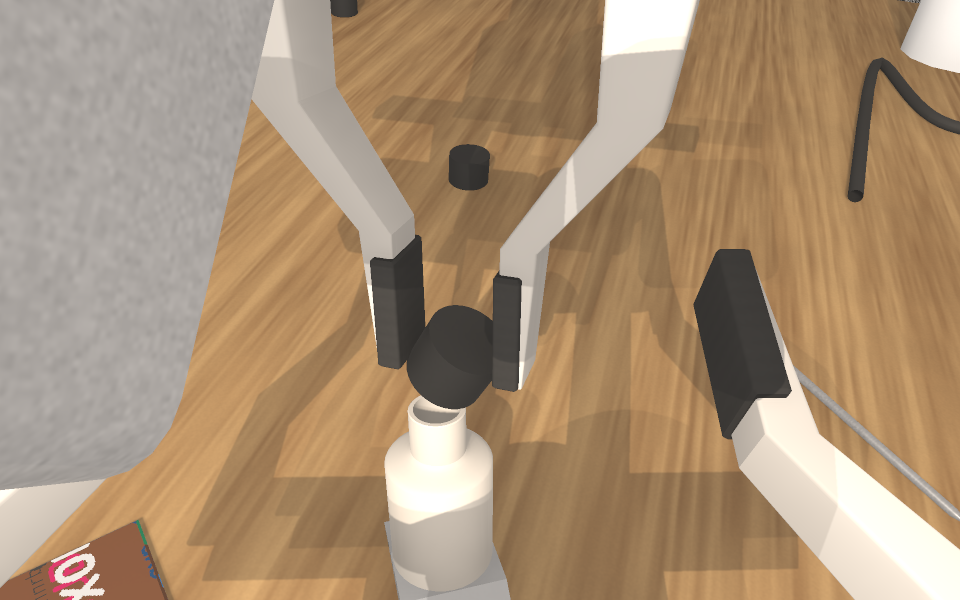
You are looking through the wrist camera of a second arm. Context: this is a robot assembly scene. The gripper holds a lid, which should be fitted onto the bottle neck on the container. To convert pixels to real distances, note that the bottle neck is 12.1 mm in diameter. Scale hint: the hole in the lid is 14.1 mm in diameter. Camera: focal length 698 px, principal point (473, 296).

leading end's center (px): (444, 374)
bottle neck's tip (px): (436, 408)
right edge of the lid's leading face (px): (480, 382)
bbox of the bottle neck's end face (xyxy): [407, 391, 465, 426]
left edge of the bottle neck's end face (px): (407, 409)
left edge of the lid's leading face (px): (405, 366)
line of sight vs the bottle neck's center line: 52.5°
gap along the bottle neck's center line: 6.6 mm
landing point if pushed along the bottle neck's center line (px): (445, 400)
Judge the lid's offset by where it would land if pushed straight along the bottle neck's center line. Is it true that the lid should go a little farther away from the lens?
No
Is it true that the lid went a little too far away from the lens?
Yes
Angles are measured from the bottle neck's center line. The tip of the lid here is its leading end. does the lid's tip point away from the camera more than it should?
yes
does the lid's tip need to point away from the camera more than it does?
no
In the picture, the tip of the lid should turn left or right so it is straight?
right
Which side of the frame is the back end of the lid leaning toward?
Right
